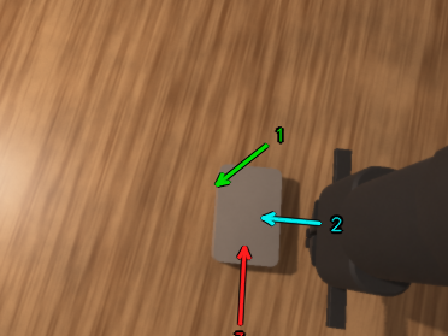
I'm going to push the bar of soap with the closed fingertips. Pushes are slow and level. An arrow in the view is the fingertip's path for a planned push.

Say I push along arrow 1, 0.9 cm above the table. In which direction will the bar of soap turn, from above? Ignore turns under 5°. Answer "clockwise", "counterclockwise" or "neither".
counterclockwise
